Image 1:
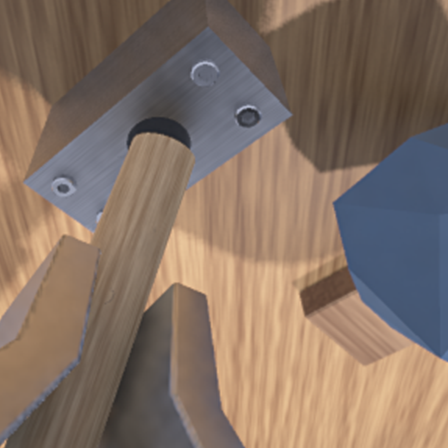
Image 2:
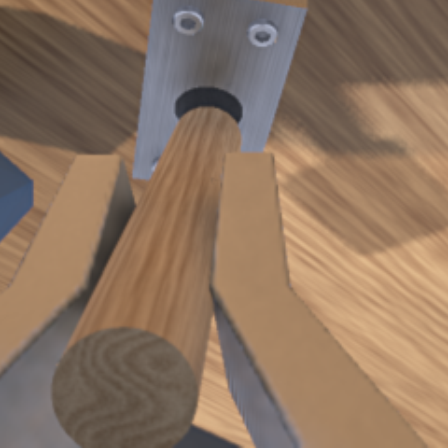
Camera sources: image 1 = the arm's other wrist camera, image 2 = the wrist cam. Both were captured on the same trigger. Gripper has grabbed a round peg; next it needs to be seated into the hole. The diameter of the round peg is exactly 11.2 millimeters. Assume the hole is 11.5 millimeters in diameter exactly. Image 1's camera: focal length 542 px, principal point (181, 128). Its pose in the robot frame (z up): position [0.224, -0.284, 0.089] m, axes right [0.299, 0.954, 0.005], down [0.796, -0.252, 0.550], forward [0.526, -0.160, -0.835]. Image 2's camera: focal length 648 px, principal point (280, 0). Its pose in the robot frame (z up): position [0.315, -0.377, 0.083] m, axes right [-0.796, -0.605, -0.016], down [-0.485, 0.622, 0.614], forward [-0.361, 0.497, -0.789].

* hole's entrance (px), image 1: (158, 144)
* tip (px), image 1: (163, 152)
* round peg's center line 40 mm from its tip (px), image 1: (67, 404)
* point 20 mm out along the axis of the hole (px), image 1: (154, 222)
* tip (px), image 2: (207, 140)
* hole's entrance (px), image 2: (208, 110)
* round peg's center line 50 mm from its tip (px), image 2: (142, 339)
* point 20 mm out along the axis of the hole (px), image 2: (194, 216)
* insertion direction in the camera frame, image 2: [0.02, -0.61, 0.79]
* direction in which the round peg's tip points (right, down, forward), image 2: [0.00, -0.13, 0.99]
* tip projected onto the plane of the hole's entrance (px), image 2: (210, 118)
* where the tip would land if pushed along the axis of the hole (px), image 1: (164, 136)
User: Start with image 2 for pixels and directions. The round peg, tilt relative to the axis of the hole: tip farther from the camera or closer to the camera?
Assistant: farther
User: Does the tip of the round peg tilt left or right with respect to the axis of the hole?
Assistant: right
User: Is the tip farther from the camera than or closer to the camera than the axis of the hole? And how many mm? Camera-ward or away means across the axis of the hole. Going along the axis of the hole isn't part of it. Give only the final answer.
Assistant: farther, 1.8 mm
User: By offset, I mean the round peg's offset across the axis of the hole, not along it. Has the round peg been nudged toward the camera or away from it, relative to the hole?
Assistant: Away from it
